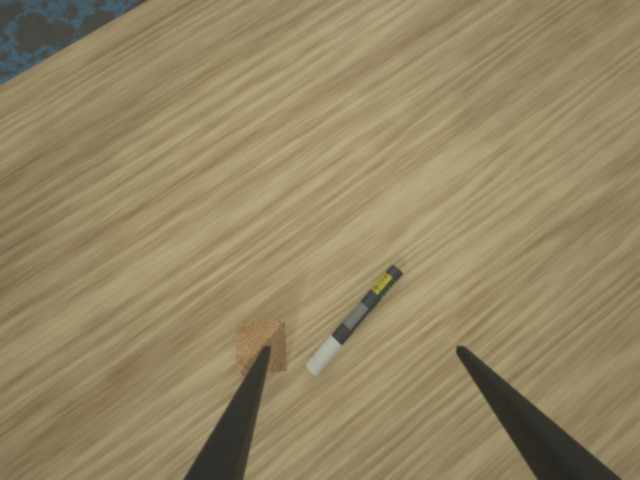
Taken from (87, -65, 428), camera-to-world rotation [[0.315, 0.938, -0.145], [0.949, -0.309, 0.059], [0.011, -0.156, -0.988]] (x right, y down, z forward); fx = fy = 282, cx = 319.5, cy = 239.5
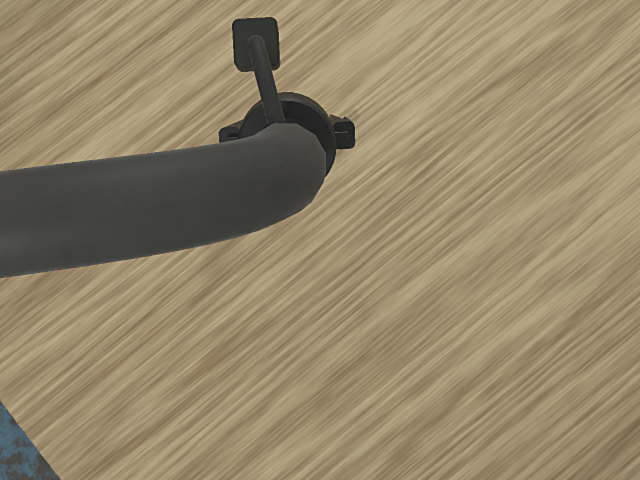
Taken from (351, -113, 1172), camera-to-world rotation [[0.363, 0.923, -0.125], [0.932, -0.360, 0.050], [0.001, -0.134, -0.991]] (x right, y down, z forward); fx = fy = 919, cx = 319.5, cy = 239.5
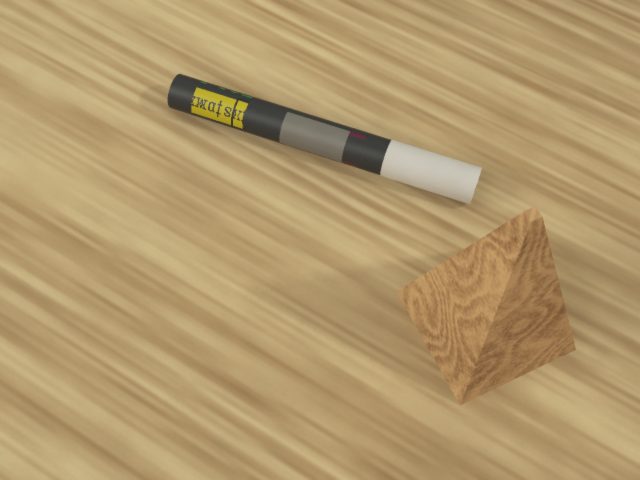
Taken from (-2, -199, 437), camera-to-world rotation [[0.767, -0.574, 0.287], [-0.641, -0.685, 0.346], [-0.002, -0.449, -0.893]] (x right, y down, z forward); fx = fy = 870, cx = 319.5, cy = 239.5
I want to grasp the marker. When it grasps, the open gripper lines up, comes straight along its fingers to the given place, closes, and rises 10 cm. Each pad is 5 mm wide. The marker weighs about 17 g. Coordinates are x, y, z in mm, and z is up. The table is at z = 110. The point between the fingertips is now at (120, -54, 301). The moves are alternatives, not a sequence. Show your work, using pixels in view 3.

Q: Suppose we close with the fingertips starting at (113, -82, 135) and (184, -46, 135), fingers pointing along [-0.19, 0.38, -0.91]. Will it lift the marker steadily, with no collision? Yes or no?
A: Open fingertips: (354, 215) and (424, 65)
Their height above the table: 25 mm
Way in: clear.
Between the pads: nothing. They close 8 mm short of it.
Answer: No

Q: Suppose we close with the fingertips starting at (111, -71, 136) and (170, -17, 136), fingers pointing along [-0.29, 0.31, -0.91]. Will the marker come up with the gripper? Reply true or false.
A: Open fingertips: (331, 198) and (354, 40)
Their height above the table: 26 mm
Way in: clear.
Between the pads: nothing. They close 9 mm short of it.
Answer: false

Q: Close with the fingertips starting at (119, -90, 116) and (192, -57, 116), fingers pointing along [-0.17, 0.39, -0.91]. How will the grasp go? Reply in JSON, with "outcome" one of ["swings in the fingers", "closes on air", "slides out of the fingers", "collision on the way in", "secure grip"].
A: Open fingertips: (376, 241) and (448, 97)
Their height above the table: 6 mm
Way in: a finger hits the pyramid at (524, 210).
Answer: {"outcome": "collision on the way in"}
